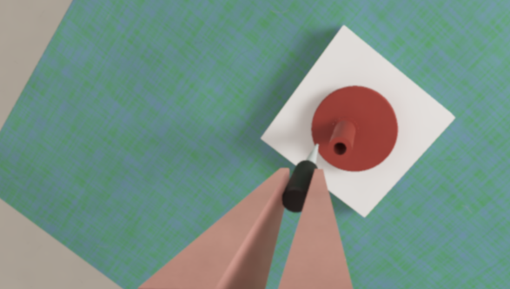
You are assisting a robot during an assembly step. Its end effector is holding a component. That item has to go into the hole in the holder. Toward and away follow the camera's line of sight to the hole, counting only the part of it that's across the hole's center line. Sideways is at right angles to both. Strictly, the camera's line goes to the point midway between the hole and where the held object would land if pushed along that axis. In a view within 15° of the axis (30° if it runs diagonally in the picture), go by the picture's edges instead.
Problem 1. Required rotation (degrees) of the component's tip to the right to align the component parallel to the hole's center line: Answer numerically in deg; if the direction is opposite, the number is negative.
1.2
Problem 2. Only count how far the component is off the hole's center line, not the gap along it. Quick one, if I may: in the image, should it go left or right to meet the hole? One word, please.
right
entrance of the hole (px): (339, 148)
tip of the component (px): (317, 145)
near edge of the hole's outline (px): (342, 142)
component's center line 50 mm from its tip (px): (305, 174)
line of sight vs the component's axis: 17.1°
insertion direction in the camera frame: [0.11, -0.33, 0.94]
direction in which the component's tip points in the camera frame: [0.09, -0.34, 0.94]
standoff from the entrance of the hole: 2.0 mm
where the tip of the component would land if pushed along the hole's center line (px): (317, 144)
